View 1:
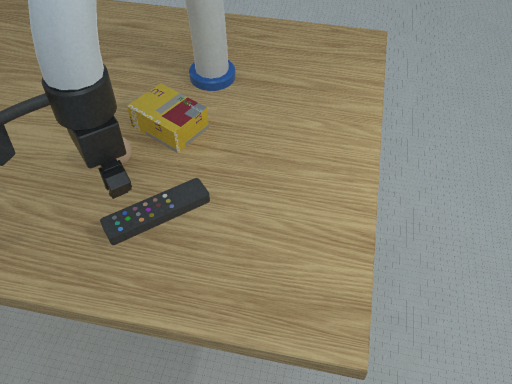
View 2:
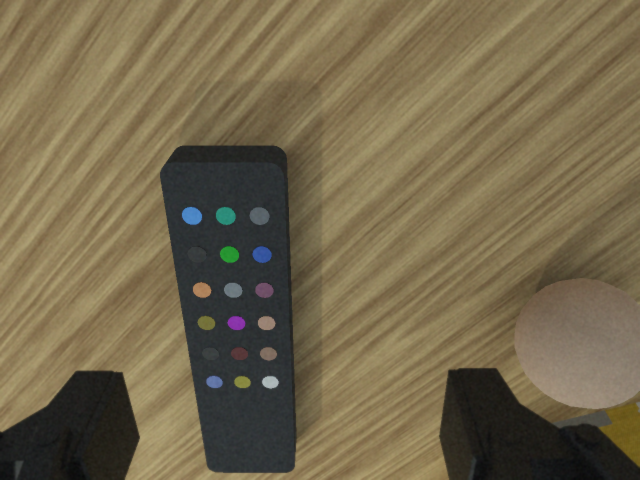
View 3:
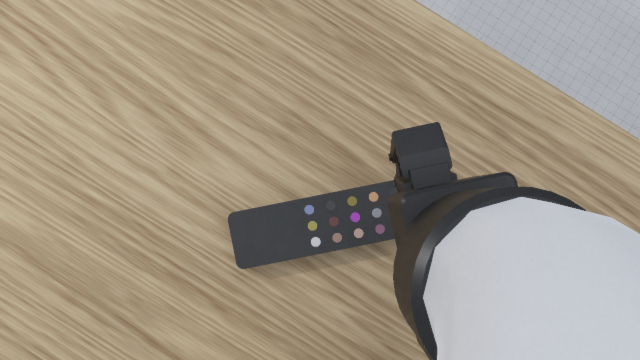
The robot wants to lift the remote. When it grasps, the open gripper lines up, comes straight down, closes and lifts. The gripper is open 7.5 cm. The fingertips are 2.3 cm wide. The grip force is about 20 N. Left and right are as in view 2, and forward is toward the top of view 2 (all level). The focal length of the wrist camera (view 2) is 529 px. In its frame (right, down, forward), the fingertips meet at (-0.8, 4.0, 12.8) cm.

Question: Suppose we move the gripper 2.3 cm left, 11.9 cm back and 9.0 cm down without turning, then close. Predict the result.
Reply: It's held firmly, and lifts cleanly.
